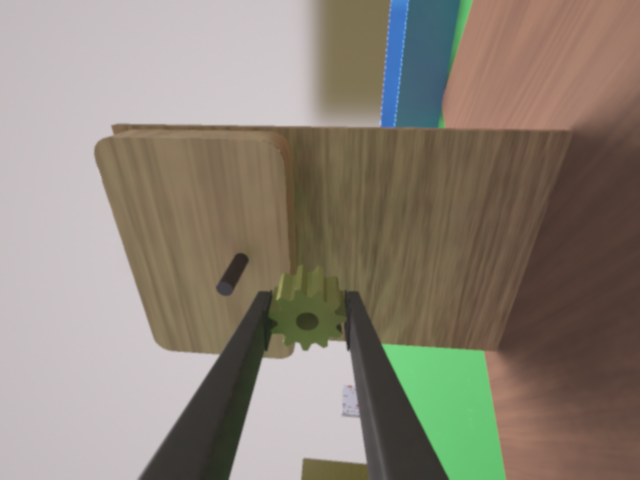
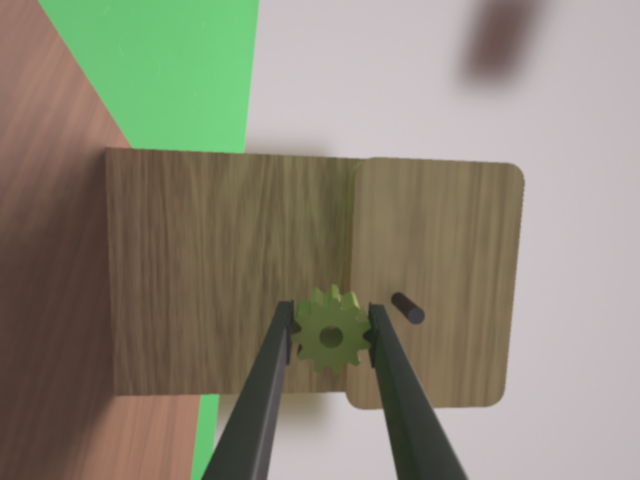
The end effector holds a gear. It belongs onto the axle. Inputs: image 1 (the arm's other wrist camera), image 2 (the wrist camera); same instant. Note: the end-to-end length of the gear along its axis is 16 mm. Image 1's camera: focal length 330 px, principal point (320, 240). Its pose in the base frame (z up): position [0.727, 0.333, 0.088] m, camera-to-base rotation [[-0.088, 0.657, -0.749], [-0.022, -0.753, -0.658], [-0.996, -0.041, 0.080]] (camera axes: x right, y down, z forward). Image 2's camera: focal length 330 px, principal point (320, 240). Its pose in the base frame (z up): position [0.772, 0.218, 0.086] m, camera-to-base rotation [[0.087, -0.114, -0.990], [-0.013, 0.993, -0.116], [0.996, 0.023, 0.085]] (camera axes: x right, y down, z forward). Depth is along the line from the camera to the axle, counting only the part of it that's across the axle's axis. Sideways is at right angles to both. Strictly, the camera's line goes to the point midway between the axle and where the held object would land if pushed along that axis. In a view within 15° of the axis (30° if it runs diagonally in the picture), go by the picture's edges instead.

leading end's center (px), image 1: (308, 294)
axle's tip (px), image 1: (224, 289)
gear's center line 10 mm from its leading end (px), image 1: (307, 311)
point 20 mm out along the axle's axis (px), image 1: (204, 323)
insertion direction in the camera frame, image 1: [0.09, -0.47, 0.88]
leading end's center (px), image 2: (330, 318)
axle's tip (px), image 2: (416, 316)
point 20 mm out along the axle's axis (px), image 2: (439, 336)
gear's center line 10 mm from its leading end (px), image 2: (330, 329)
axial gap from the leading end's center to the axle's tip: 1.5 mm
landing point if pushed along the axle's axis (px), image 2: (329, 317)
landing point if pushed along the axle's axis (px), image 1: (309, 292)
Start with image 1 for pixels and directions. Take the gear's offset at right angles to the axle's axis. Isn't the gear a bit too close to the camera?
Yes
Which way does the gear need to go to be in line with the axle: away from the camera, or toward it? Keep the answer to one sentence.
It needs to go away from the camera.
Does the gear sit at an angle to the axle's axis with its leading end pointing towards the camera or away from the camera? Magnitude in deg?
4° away
